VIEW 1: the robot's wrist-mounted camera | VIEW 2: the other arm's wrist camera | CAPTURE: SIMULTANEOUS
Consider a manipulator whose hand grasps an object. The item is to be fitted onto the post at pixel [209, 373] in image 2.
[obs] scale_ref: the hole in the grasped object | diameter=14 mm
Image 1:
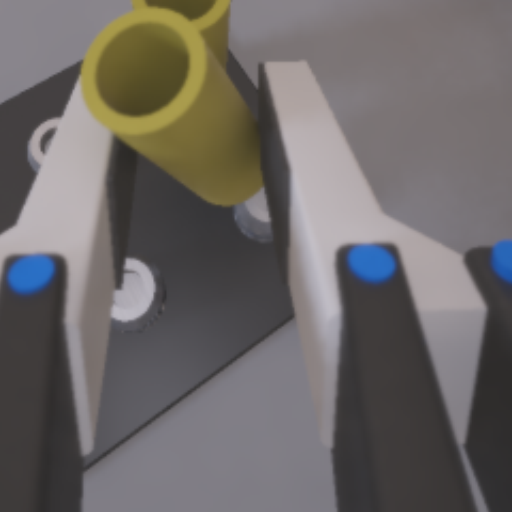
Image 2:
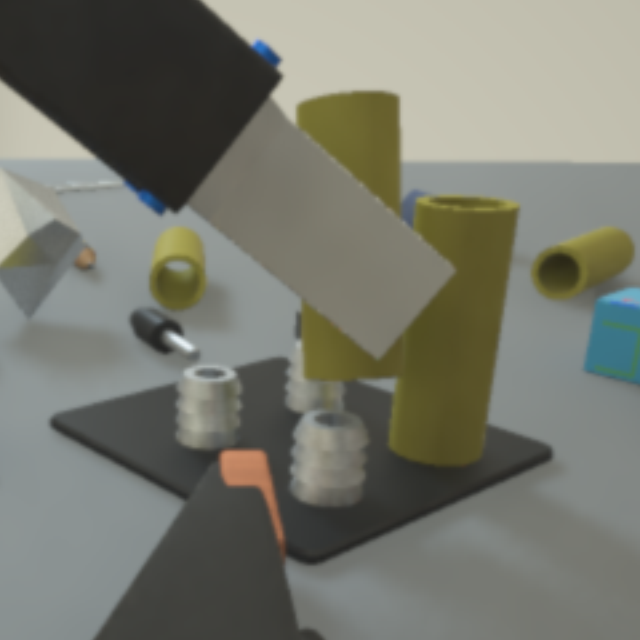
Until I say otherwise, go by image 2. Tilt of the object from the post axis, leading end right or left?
Right

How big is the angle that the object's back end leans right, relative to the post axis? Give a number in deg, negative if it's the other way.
-5

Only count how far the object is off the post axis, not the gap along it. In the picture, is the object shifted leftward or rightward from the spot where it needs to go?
It's shifted rightward.

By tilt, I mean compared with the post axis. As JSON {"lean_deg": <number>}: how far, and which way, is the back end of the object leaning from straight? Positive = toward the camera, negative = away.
{"lean_deg": -15}

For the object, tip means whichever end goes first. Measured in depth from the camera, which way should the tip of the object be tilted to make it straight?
Away from the camera

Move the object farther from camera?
Yes

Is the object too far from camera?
No
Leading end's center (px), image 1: (227, 158)
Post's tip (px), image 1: (126, 288)
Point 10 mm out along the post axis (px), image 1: (120, 283)
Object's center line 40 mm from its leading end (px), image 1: (164, 91)
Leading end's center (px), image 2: (352, 377)
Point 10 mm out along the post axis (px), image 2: (211, 326)
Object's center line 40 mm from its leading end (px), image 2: (348, 158)
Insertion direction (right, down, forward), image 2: [0.00, 0.93, 0.37]
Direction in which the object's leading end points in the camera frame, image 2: [0.04, 0.99, 0.11]
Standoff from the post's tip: 5 mm
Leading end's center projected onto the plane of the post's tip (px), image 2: (350, 402)
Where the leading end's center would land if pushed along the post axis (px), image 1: (226, 164)

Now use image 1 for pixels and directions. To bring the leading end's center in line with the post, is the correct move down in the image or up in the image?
Down

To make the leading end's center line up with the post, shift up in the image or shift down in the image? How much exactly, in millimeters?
Down, 23 mm

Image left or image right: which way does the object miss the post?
Image right

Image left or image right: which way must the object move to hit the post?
Image left

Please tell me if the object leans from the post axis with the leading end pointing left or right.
Right

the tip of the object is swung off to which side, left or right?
right
